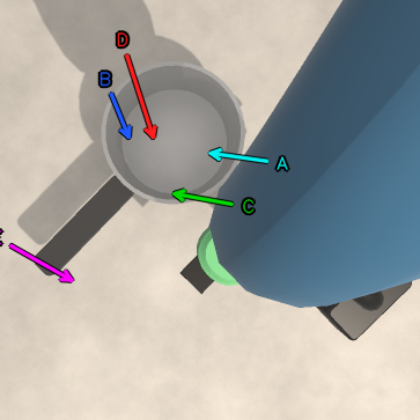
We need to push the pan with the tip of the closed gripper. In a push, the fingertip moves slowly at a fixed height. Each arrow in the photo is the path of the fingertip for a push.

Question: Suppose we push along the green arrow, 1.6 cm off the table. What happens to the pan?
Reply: It slides, and turns clockwise by about 15° (seen from above).
